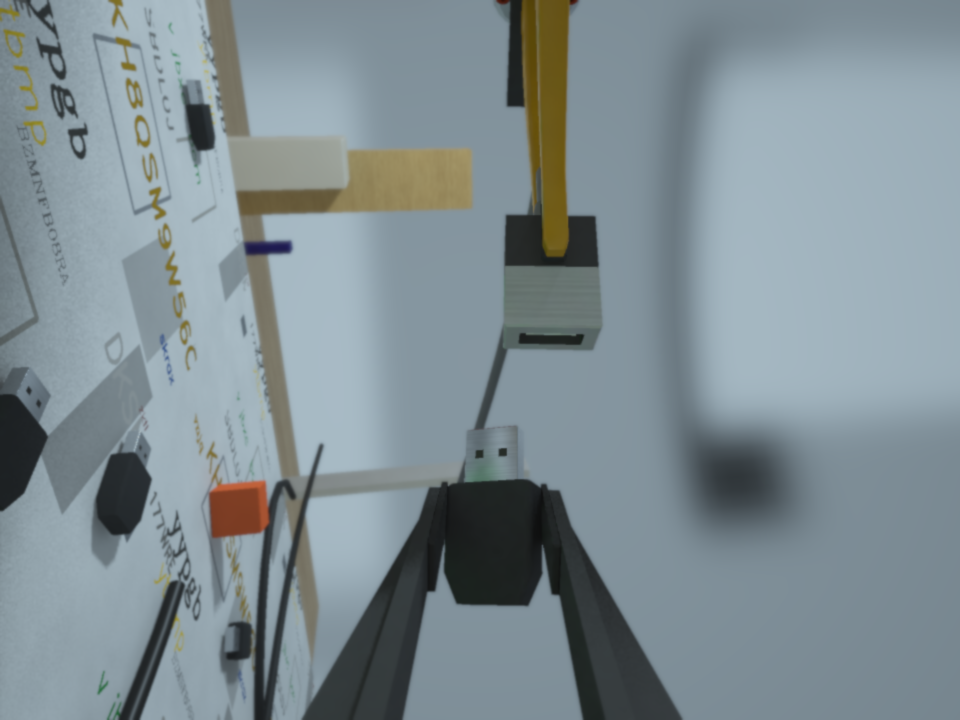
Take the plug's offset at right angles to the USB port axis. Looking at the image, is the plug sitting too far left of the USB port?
Yes
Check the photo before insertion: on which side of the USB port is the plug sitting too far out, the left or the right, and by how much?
The left, 11.5 mm
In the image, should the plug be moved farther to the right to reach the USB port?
Yes
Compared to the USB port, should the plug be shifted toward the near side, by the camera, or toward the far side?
Toward the near side, 22.0 mm.
